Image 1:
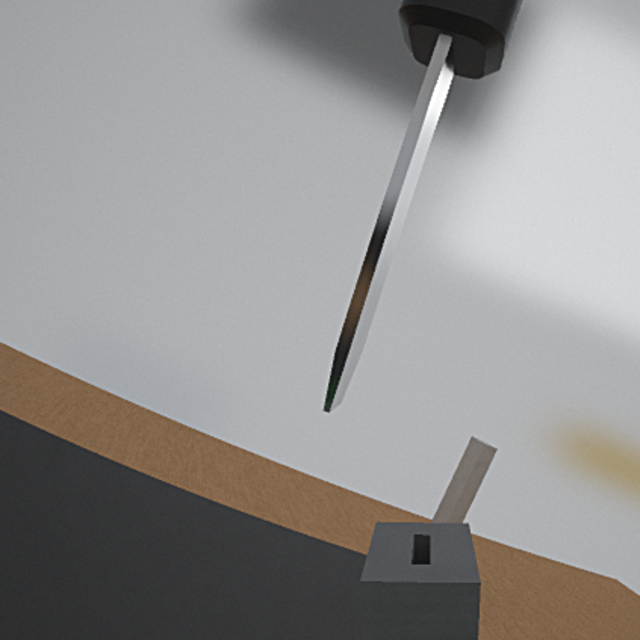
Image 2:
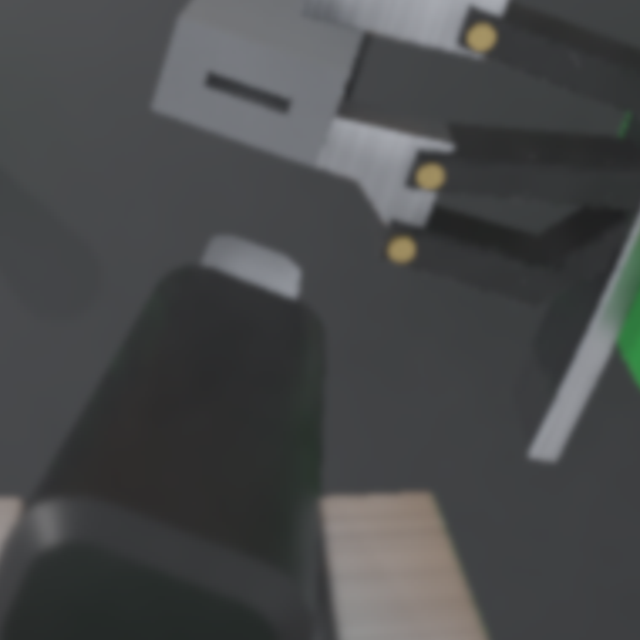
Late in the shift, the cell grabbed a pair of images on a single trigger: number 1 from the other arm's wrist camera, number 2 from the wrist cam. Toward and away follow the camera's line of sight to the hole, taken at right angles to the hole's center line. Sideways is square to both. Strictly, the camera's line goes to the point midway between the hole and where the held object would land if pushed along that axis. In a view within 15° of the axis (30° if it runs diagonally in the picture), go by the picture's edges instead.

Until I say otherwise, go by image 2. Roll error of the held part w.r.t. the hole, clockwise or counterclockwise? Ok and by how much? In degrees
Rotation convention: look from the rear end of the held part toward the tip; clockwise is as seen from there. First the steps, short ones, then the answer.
Across its tip, its midline runs from (229, 237) to (285, 259)
Matched to the hole, that would run from (228, 238) to (285, 258)
So it's rolled about 2° clockwise
Answer: 2° clockwise

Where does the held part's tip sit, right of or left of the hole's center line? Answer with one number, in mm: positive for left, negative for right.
-11.2

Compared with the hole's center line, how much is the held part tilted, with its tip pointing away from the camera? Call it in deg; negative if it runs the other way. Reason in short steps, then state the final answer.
If it were straight, the held part would be seen about 29° from end-on
It's seen about 12° from end-on
Its rear end leans 29 - 12 = 17° toward the camera, so its tip points away from the camera
Answer: 17

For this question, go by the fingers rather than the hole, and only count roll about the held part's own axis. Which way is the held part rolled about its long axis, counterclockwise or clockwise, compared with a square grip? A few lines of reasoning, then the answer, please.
Across its tip, its midline runs from (229, 237) to (285, 259)
Square in the fingers, that would run from (227, 248) to (287, 248)
So it's rolled about 22° clockwise
Answer: Clockwise

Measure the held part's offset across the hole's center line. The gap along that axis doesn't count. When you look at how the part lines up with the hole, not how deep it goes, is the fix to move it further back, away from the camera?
No

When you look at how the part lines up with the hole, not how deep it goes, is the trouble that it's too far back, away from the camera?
Yes
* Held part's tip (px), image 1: (332, 406)
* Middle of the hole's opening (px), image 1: (421, 548)
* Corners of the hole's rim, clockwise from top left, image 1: (413, 534), (430, 534), (430, 564), (411, 564)
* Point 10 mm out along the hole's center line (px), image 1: (422, 486)
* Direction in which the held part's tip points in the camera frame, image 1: [-0.31, 0.95, 0.09]
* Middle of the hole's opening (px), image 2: (247, 93)
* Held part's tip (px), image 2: (257, 248)
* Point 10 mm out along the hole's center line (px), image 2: (234, 117)
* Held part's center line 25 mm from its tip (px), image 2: (246, 287)
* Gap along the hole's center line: 23.4 mm
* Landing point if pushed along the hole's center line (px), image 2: (285, 181)
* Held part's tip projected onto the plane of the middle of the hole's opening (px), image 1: (335, 570)

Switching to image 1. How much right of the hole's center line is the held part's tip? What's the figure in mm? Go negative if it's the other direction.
-12.8

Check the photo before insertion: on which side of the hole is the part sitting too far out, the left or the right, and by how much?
The left, 12.8 mm

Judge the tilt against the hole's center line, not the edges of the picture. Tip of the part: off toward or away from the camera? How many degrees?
Away, 4°

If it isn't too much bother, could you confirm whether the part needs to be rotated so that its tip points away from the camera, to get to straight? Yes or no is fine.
No
